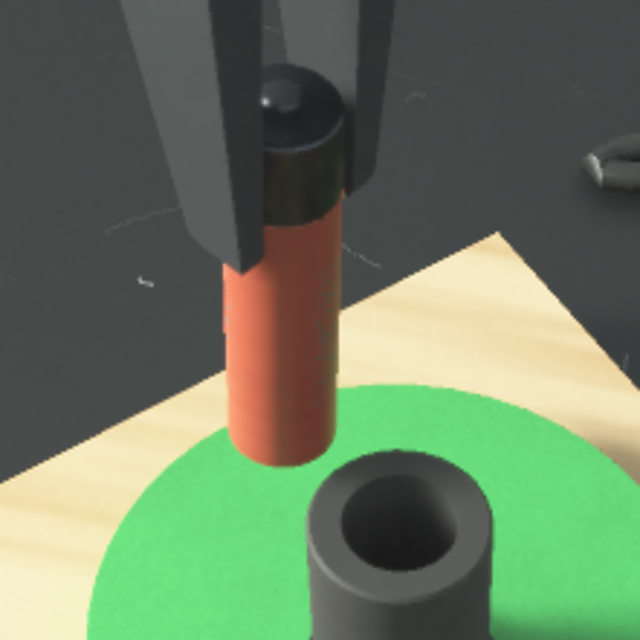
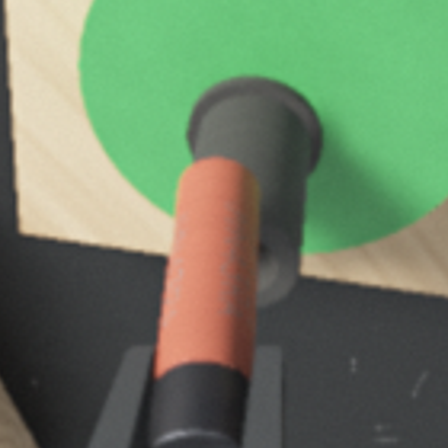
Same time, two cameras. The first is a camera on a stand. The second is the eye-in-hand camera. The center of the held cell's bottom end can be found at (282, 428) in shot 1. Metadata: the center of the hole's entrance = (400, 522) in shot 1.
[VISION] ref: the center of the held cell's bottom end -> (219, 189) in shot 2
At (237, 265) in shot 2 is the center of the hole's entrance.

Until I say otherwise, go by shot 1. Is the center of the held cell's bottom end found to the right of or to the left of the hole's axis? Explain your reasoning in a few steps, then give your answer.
Tip at (282, 428), hole at (400, 522)
Gap along the axis ≈ 1.6 mm
Pushed straight in, it lands at (283, 437)
Its miss has a component of 113.5 px to the left
Scale that way ≈ 10.35 px/mm
Offset = 113.5 / 10.35 = 11.0 mm
Final answer: Left
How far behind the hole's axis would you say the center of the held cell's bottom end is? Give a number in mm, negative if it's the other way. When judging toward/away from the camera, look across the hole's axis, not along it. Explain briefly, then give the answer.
Shot 1: tip at (282, 428), hole at (400, 522)
Shot 2: tip at (219, 189), hole at (237, 265)
Let g be the gap along the axis, d the offset away from shot 1's camera, and s the offset to the right in shot 1
s ≈ -11.0 mm
In shot 1 it looks 9.3 mm out along the axis: 0.57 g + 0.82 d + 0.03 s = 9.3
In shot 2 it looks -9.6 mm out along the axis: 0.69 g - 0.61 d + 0.39 s = -9.6
Solving: g = 1.7 mm, d = 10.6 mm
Final answer: 10.6
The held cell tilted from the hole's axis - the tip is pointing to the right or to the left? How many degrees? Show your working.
Tip at (282, 428)
30 mm back along its center line: (282, 217)
If it were straight, that would be at (268, 226)
The difference has a component of 14.1 px to the right
At about 11.44 px/mm, that's 14.1 / 11.44 = 1.2 mm
Its back end leans asin(1.2 / 30) = 2° that way, so its tip points to the left
Final answer: 2° left
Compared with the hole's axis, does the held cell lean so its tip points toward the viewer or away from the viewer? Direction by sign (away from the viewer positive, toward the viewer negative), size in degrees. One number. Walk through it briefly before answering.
Tip at (282, 428)
30 mm back along its center line: (282, 217)
If it were straight, that would be at (268, 226)
The difference has a component of 9.7 px away from the viewer
At about 8.67 px/mm, that's 9.7 / 8.67 = 1.1 mm
Its back end leans asin(1.1 / 30) = 2° that way, so its tip points toward the viewer
Final answer: -2
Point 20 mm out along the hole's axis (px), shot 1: (398, 398)
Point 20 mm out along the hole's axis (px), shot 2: (223, 371)
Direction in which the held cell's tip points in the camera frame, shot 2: [-0.06, -0.72, 0.69]
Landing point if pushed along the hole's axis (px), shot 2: (221, 181)
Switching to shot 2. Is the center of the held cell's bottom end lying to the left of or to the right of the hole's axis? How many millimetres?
3.9 mm left
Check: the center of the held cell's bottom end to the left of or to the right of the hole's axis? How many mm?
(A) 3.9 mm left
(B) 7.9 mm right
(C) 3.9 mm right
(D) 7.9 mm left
A
